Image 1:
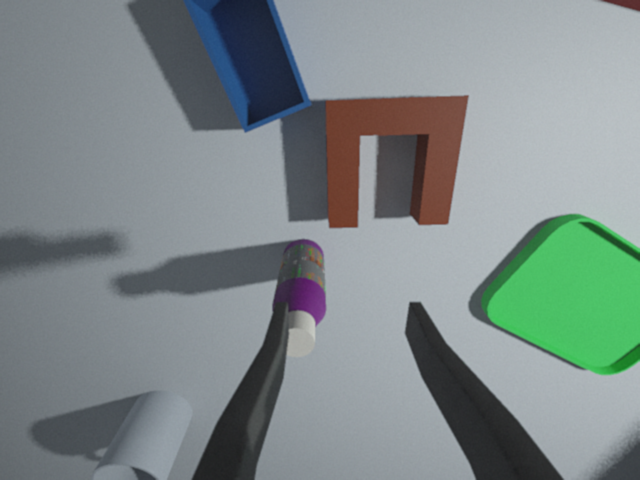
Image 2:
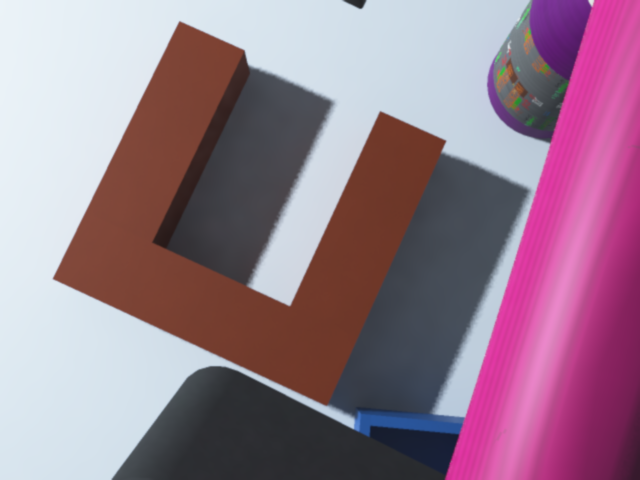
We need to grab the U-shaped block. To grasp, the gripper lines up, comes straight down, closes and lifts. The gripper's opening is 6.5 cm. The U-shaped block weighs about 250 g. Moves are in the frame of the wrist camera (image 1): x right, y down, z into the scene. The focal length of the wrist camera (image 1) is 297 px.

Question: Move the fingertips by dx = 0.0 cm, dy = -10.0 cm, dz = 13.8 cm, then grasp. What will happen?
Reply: It's held firmly, and lifts cleanly.

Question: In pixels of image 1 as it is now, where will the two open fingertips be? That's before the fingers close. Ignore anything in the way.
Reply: (302, 184) and (366, 183)

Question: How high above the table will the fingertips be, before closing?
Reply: 0.8 cm
